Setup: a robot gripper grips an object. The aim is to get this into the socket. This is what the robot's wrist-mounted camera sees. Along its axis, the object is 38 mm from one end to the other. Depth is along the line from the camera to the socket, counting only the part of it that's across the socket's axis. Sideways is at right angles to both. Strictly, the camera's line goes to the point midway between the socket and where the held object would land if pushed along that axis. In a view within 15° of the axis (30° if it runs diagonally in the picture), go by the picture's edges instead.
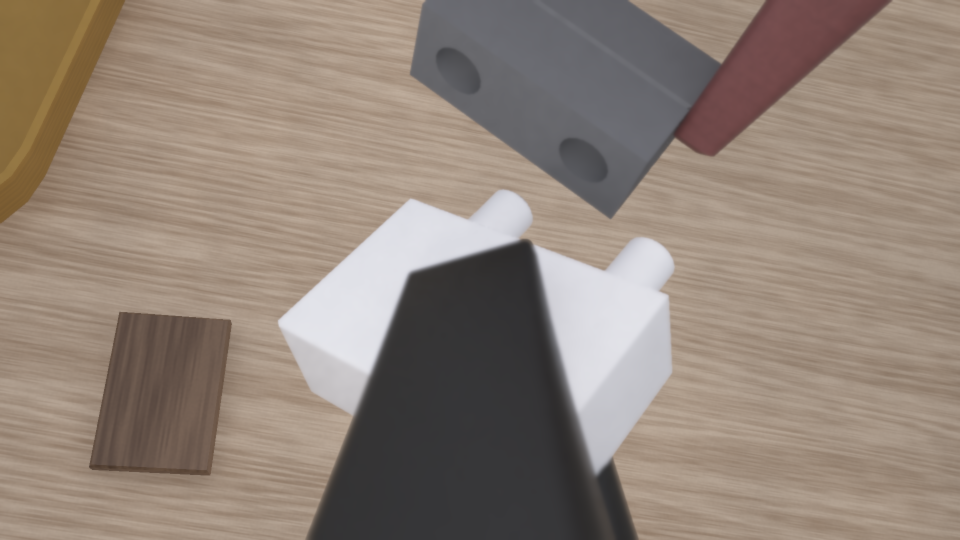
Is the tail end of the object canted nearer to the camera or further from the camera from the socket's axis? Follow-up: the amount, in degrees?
nearer, 3 deg
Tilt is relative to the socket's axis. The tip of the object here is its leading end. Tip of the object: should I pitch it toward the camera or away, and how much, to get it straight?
Toward, 3°
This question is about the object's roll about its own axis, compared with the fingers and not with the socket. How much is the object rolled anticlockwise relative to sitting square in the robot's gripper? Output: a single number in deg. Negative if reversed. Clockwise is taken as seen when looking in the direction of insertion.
-9
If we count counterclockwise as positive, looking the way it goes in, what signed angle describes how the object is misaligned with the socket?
28°
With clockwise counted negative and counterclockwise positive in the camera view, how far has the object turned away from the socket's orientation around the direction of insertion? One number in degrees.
+28°
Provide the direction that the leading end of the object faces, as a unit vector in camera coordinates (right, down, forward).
[0.60, -0.63, 0.50]
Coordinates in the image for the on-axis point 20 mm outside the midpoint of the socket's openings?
(438, 202)
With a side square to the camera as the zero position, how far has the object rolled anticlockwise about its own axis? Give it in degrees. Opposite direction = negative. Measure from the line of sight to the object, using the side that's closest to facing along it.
35
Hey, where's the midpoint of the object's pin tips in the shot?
(580, 230)
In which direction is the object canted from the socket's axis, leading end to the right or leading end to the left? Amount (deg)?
right, 3 deg
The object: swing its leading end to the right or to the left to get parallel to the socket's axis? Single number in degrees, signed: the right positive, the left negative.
-3
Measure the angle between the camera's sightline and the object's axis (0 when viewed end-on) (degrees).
54 deg
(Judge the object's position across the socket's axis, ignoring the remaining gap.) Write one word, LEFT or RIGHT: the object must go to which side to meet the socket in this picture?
LEFT
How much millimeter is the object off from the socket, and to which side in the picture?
17 mm to the right
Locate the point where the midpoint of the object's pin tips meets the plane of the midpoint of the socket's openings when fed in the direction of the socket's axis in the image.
(614, 187)
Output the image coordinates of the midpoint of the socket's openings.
(519, 115)
